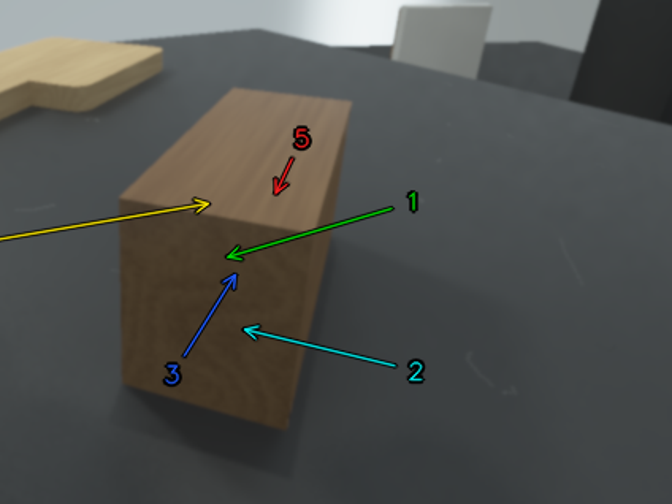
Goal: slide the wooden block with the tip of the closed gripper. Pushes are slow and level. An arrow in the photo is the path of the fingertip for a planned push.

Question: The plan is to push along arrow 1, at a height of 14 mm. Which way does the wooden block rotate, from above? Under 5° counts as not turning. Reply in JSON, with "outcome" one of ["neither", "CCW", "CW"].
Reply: {"outcome": "CCW"}
